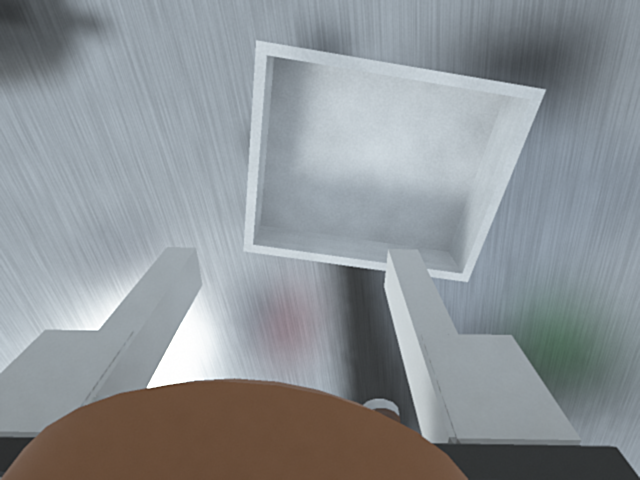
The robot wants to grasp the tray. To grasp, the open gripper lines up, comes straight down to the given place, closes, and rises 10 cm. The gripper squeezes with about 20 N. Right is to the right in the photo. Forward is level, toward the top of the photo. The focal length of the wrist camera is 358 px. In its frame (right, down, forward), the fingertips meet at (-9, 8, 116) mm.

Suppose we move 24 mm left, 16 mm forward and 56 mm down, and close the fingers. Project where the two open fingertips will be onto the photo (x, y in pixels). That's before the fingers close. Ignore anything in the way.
(180, 167) and (315, 168)

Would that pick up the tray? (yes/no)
yes

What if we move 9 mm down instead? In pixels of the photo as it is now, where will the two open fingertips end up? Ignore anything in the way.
(209, 250) and (381, 252)

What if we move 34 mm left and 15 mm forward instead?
(84, 222) and (278, 223)

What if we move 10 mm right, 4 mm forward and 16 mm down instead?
(240, 231) and (407, 233)

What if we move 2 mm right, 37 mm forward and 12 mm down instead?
(200, 141) and (396, 142)
